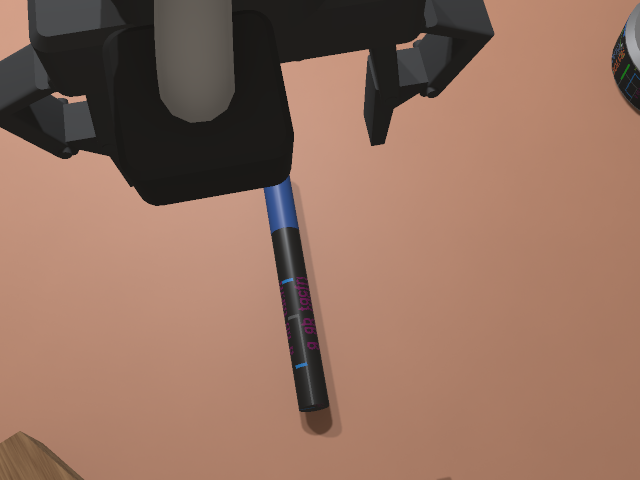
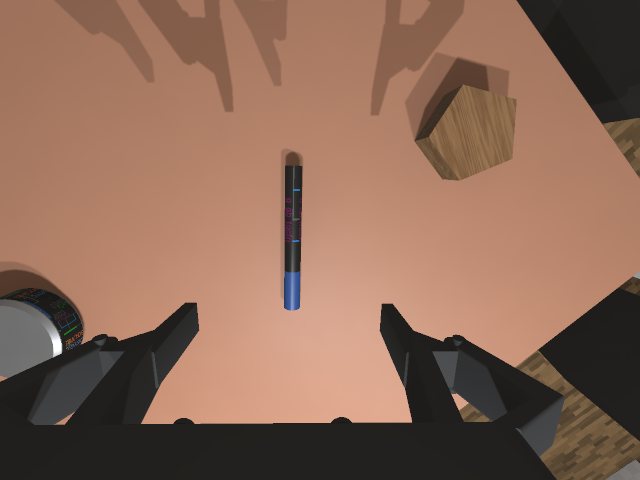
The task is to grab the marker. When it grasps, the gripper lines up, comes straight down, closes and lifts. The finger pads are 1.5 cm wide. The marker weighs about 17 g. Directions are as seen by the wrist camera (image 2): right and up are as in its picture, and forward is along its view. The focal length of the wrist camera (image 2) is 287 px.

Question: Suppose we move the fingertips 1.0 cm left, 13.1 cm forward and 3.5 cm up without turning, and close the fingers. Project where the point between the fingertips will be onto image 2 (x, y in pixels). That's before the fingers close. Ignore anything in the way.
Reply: (293, 242)

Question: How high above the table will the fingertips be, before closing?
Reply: 1.4 cm

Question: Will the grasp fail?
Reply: Yes

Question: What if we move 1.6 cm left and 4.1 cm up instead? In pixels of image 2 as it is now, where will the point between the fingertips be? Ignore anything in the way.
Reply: (257, 234)

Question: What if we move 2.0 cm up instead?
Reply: (290, 276)

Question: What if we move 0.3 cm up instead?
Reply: (289, 311)

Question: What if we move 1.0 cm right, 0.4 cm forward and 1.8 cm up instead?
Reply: (309, 278)
